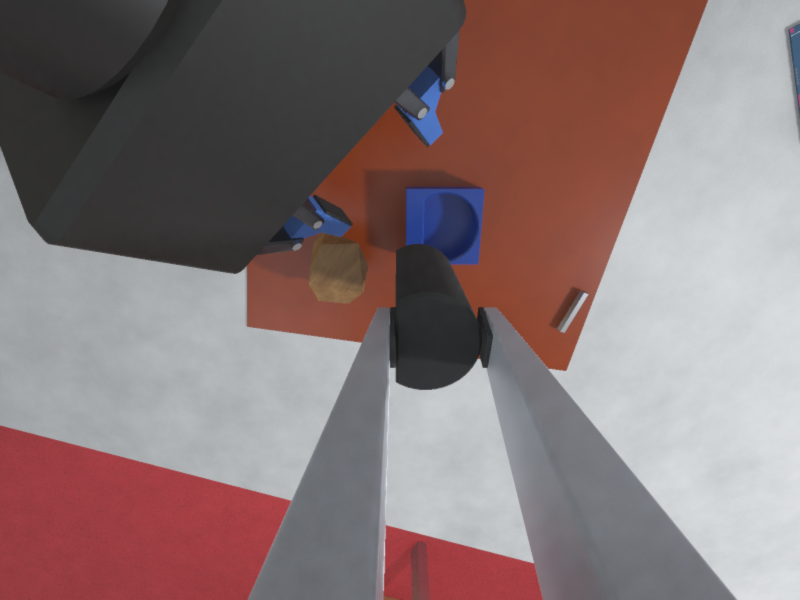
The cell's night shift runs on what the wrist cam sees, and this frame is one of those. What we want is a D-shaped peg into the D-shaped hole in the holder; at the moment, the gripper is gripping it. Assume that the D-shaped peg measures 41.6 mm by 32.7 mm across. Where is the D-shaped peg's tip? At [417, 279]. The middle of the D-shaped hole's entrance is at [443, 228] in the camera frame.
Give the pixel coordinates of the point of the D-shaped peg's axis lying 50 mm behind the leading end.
[422, 314]
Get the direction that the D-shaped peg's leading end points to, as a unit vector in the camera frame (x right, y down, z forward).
[-0.01, -0.37, 0.93]
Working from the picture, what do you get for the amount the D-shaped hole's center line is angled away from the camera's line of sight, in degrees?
13 degrees
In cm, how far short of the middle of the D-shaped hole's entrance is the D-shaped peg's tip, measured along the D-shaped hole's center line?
Unclear when looking along the axis: about 3.30 to 5.90 cm. A side view would help.
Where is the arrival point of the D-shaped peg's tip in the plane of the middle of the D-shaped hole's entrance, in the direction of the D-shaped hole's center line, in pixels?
[414, 259]
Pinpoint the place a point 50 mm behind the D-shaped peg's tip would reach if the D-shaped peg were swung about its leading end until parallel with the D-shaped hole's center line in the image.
[421, 315]
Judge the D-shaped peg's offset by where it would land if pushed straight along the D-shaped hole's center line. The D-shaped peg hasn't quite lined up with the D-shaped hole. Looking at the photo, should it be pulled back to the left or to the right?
It should be pulled back to the right.
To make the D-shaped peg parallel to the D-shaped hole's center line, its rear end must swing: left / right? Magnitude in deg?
0 degrees
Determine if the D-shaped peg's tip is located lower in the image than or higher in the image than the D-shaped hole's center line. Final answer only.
Lower
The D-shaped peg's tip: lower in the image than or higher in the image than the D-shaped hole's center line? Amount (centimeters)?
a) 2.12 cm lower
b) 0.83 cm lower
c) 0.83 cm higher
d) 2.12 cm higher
a
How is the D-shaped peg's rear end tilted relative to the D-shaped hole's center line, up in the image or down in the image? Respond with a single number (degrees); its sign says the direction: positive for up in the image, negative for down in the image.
1
